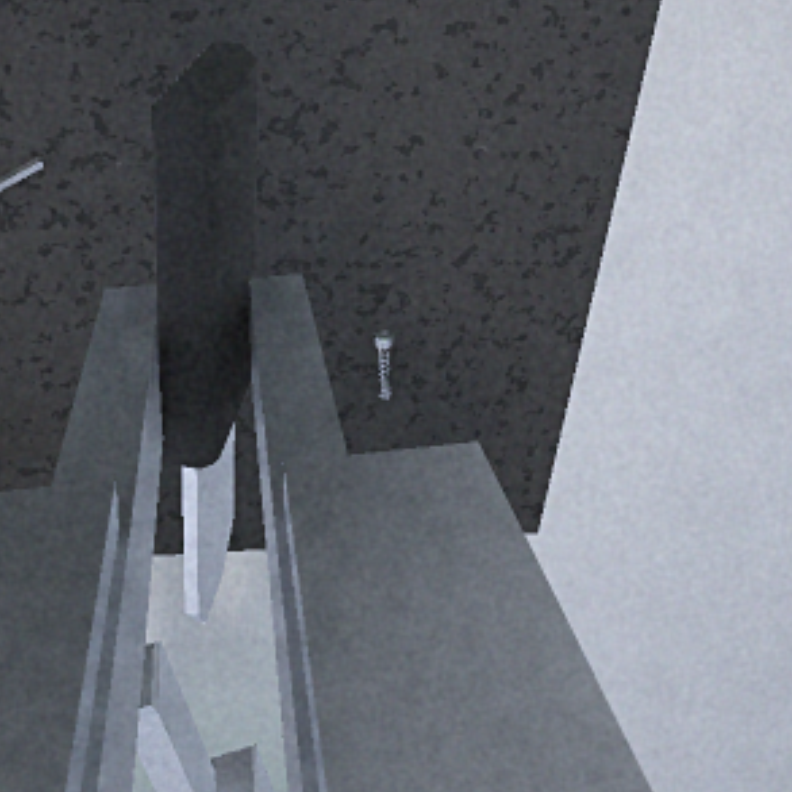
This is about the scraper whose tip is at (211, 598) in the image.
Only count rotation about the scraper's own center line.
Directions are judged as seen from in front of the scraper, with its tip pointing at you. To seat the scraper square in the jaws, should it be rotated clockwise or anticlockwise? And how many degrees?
clockwise, 18°

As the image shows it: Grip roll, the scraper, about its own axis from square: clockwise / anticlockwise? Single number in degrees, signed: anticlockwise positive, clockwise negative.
-18

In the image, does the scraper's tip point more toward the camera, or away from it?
away

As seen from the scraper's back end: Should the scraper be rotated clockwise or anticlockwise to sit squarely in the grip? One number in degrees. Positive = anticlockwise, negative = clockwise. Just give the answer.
+18

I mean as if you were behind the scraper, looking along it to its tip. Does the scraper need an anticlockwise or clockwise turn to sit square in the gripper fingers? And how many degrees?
anticlockwise, 18°
